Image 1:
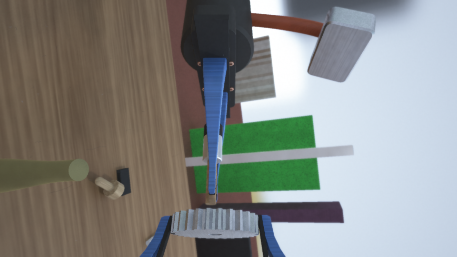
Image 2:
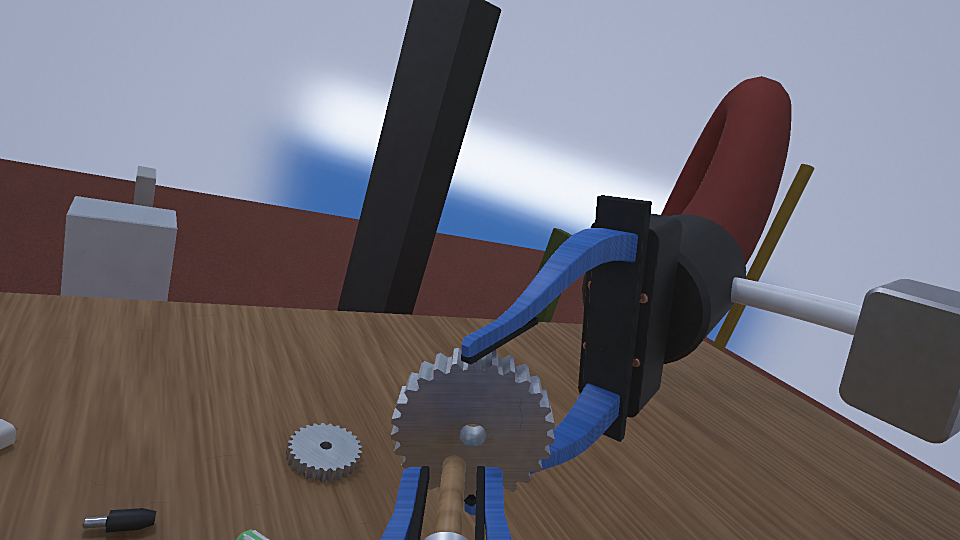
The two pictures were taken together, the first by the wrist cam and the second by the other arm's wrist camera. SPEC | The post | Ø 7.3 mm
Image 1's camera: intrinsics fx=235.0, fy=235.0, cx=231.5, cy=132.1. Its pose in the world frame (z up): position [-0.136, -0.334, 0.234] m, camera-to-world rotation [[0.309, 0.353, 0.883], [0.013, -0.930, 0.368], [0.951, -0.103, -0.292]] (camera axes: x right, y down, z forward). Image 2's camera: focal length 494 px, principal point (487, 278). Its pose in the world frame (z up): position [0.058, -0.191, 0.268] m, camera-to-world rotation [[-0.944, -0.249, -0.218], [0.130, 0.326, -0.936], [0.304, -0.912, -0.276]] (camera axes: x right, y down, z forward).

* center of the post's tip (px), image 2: (454, 464)
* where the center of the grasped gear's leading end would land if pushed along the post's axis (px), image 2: (472, 454)
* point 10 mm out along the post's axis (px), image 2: (456, 444)
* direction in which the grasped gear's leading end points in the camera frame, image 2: [0.00, 0.33, -0.94]

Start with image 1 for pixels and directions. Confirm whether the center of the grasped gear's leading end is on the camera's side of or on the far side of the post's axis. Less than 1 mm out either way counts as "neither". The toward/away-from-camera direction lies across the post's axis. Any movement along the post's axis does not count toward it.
camera's side

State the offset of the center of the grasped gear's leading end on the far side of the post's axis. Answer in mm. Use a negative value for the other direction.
-6

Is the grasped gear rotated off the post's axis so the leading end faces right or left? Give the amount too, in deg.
right, 1 degree
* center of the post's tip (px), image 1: (210, 203)
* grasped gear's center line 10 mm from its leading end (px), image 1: (215, 233)
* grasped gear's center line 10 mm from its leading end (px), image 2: (473, 417)

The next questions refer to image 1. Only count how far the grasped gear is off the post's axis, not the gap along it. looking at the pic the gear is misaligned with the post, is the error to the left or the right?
to the right

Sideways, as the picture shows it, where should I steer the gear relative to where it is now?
Further left
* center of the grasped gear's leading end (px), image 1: (215, 216)
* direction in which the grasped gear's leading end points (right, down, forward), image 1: [0.01, -0.87, 0.49]
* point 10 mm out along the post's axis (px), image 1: (210, 219)
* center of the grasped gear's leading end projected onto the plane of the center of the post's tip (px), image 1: (216, 202)
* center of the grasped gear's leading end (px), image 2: (472, 435)

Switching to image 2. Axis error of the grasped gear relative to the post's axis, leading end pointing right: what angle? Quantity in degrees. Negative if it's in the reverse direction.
0
